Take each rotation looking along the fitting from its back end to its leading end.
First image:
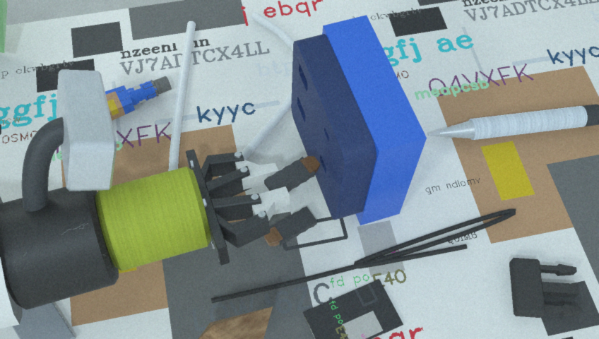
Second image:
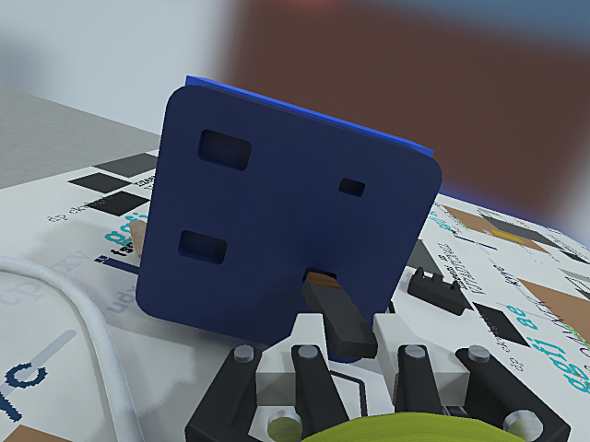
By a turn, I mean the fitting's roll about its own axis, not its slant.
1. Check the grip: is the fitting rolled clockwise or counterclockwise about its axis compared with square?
Clockwise
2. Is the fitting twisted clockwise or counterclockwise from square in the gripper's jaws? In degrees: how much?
Clockwise, 21°
